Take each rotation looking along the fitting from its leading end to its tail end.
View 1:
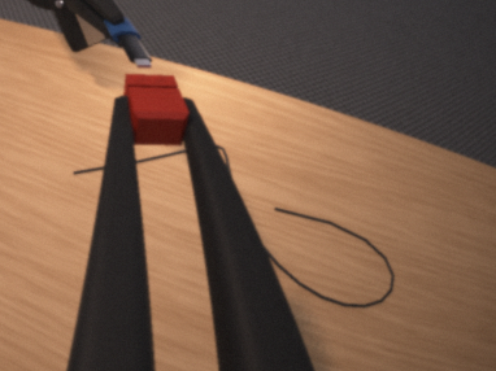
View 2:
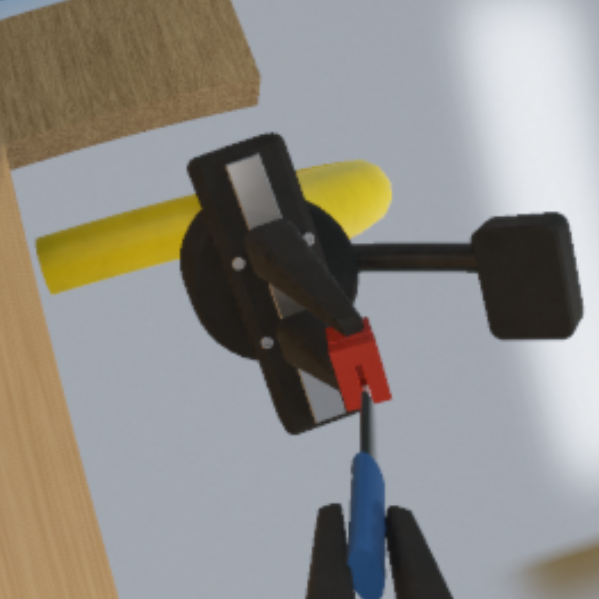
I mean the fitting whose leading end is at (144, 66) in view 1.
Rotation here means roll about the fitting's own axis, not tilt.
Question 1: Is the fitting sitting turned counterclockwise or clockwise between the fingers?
clockwise
